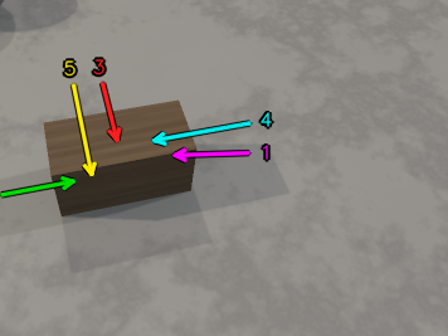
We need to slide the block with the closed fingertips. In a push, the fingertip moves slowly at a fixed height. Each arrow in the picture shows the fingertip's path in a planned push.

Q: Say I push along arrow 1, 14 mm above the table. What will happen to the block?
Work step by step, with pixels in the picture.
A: The push goes from (248, 153) to (175, 155).
In the picture, it goes mostly left.
The center of mass is at (120, 158).
The push's line passes through the center of mass.
Pushing left, through the center of mass, slides it with almost no turn.
Answer: It slides along with almost no turn.
